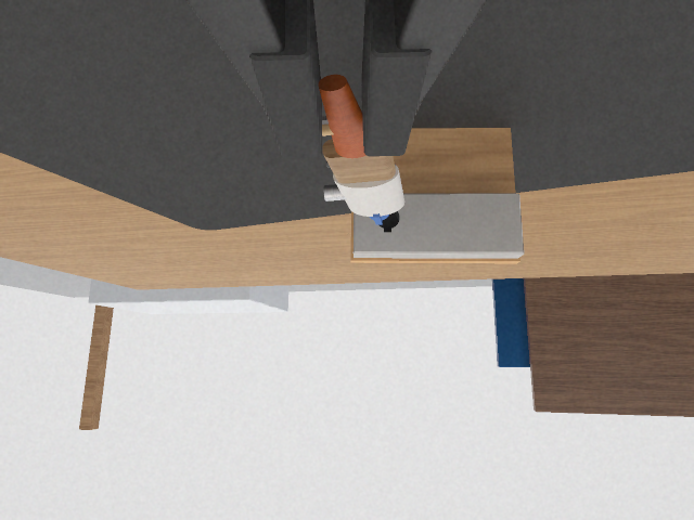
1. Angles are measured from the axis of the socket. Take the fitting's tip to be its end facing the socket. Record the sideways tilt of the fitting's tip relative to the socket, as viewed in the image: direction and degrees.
Right, 8.5°

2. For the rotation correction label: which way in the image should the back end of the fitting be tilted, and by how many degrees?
Right, 8.5°

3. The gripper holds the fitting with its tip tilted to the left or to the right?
The tip is tilted to the right.

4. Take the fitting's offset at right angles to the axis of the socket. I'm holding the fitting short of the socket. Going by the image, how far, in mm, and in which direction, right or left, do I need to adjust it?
3.9 mm, right

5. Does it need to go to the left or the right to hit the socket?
right

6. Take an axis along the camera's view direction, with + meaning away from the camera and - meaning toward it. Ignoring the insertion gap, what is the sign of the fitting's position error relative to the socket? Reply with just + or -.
-

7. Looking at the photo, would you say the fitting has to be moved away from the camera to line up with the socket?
Yes
